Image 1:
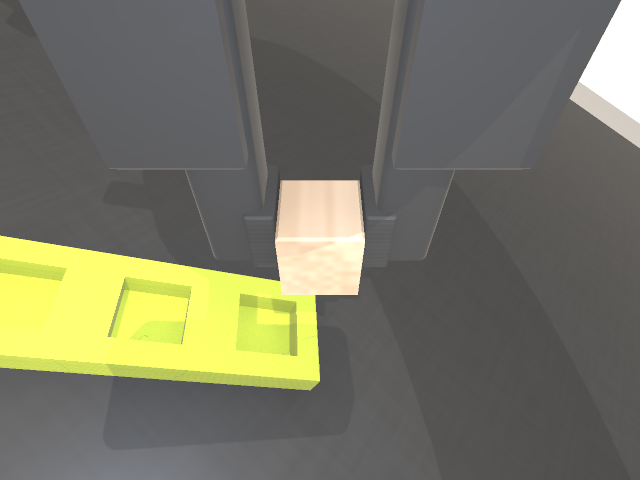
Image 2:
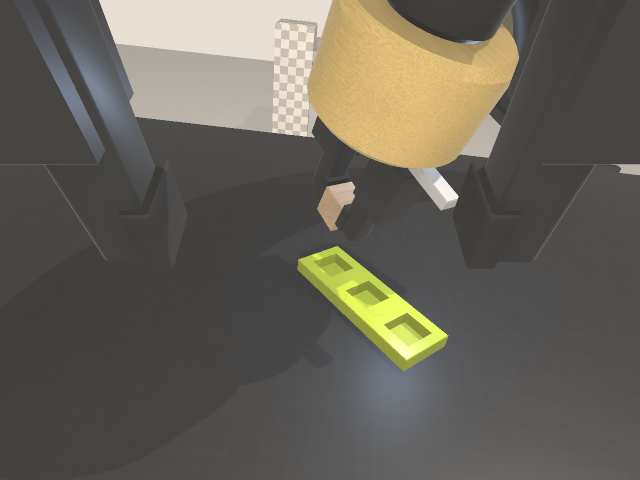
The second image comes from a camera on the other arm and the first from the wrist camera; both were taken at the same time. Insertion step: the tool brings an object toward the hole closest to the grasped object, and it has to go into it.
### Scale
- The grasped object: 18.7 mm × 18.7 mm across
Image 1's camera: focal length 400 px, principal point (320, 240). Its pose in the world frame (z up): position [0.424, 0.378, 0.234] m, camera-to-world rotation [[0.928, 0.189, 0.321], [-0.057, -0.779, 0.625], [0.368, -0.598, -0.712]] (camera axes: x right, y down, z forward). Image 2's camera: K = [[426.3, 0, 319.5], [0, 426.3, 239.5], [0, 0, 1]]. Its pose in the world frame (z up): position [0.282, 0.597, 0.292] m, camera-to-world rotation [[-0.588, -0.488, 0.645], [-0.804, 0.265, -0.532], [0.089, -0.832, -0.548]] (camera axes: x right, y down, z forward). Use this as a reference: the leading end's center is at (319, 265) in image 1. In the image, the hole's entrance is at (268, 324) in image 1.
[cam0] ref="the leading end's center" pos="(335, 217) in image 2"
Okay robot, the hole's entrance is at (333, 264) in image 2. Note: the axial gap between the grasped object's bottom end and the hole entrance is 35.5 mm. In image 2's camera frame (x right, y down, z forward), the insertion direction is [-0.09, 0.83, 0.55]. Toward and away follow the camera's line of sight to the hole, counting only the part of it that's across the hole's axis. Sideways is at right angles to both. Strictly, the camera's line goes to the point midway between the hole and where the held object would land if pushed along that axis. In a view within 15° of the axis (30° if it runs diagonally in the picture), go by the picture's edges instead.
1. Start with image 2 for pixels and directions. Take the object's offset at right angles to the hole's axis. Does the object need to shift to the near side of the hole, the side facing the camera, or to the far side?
near
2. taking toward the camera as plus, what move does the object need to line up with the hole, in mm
+2.9 mm
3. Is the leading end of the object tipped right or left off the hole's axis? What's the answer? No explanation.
Left
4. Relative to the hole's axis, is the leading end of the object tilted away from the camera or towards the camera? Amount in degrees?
16.9° away
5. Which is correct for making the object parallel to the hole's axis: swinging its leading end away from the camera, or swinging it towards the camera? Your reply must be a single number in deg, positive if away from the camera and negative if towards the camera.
-16.9
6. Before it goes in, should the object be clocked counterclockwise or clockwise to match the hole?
counterclockwise
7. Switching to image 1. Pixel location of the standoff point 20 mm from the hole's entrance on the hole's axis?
(287, 293)
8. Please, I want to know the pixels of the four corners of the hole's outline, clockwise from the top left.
(240, 293), (296, 301), (297, 356), (235, 350)
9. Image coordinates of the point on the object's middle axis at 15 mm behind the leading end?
(319, 227)
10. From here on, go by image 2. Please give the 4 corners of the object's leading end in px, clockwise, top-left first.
(317, 209), (340, 204), (353, 224), (330, 230)
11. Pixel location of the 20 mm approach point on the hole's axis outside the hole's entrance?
(336, 240)
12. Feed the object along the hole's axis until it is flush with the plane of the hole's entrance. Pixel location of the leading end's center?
(330, 261)
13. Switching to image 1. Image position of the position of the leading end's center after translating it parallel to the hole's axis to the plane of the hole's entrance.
(279, 325)
